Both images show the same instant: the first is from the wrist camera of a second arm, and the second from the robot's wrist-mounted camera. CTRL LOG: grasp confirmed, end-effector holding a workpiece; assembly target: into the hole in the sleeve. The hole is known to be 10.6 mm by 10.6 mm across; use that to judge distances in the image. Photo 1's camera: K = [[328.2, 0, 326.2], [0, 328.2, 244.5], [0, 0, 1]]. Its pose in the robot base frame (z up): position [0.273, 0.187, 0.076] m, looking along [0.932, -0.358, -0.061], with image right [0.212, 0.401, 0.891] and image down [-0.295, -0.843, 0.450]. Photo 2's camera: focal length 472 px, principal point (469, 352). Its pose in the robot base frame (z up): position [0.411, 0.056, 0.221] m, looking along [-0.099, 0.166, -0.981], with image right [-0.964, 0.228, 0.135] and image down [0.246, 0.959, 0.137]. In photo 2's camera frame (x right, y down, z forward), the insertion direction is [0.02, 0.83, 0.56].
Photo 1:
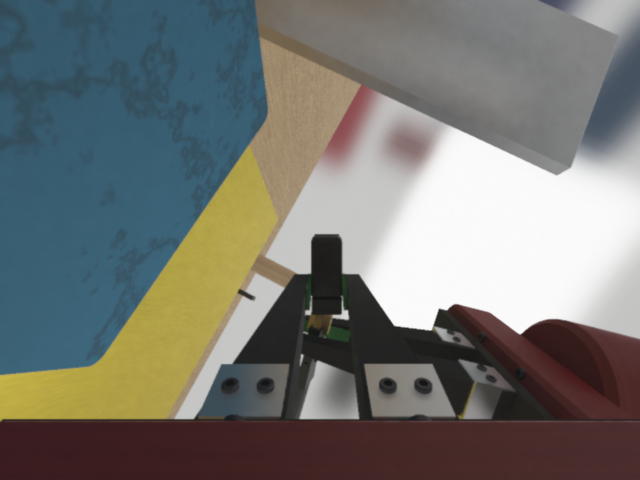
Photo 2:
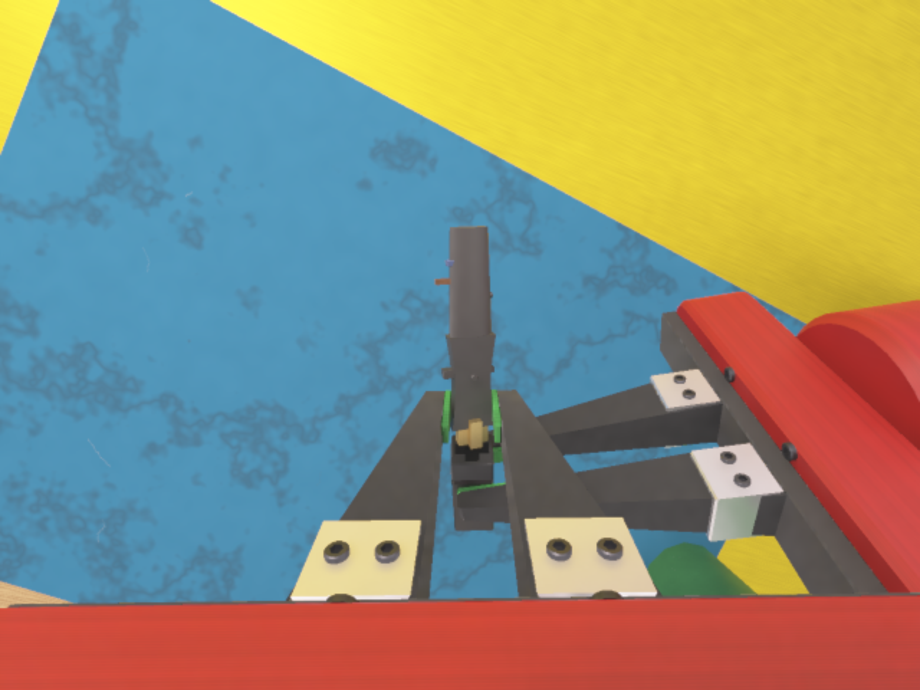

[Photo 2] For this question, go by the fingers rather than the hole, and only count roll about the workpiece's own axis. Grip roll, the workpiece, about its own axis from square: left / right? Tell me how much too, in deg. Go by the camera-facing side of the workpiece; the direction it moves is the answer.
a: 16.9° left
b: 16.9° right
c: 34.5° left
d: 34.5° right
b

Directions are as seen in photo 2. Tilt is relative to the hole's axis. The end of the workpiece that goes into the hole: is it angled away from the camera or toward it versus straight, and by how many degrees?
Toward the camera, 14.6°

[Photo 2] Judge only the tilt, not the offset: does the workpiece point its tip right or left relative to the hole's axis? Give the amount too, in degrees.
Left, 0.8°

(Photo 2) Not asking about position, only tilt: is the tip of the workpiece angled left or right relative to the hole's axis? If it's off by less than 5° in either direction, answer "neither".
neither

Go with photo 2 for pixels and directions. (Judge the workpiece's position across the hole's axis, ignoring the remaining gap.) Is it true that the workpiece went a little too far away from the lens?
Yes

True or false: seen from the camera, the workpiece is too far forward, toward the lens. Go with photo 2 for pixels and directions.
False

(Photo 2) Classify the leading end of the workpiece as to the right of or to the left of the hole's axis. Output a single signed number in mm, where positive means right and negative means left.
0.1

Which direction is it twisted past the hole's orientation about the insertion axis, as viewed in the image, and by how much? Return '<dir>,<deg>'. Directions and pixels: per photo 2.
counterclockwise,16.9

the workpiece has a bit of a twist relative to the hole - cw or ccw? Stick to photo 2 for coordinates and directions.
ccw
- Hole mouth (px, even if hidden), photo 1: (326, 309)
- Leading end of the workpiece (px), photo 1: (322, 312)
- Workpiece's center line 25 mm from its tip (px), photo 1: (309, 361)
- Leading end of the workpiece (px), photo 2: (471, 440)
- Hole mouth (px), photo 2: (471, 448)
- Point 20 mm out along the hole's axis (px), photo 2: (470, 398)
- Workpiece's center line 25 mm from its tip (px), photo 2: (470, 366)
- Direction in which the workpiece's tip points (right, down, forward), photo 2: [0.01, 0.94, 0.33]
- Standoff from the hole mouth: 1.4 mm
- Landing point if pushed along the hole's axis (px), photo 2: (472, 444)
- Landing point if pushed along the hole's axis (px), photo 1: (322, 309)
